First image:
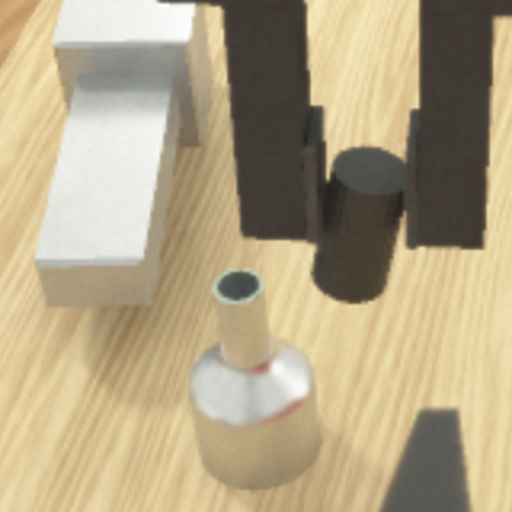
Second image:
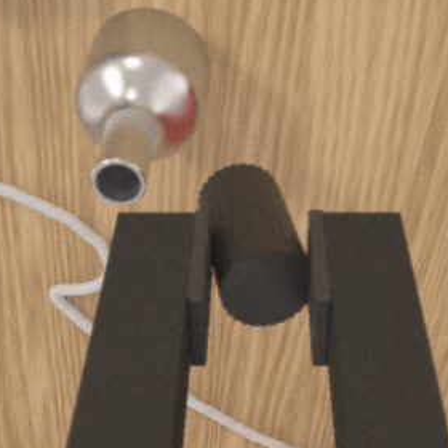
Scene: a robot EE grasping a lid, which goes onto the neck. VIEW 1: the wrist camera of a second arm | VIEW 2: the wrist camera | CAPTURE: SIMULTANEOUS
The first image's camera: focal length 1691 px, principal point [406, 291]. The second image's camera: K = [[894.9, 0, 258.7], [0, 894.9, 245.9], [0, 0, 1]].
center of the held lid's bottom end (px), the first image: [348, 278]
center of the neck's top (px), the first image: [238, 285]
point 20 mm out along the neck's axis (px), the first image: [228, 210]
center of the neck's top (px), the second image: [118, 183]
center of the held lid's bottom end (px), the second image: [239, 199]
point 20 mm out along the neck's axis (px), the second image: [100, 250]
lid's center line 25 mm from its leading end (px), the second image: [264, 281]
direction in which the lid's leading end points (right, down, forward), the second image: [-0.18, -0.56, 0.81]
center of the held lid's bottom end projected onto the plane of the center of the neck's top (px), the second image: [240, 188]
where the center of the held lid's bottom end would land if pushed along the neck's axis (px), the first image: [349, 291]
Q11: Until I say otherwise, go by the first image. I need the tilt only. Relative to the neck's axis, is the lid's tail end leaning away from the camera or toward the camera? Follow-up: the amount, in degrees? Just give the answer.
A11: away, 1 deg
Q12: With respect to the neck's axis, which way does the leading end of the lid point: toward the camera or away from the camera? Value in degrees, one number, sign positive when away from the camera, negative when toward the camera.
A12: -1
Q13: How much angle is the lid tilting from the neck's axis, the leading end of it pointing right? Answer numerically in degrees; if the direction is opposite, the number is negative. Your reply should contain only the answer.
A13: -12
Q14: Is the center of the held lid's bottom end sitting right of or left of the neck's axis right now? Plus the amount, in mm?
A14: right, 22.1 mm
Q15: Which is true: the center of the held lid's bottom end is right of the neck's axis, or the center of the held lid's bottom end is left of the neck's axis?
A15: right
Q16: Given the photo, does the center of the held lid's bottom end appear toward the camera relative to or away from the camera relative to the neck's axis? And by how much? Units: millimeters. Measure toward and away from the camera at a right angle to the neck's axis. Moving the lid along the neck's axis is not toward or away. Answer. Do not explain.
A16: toward, 5.0 mm
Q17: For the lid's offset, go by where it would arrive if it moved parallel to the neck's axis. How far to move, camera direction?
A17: 5.0 mm away from the camera.
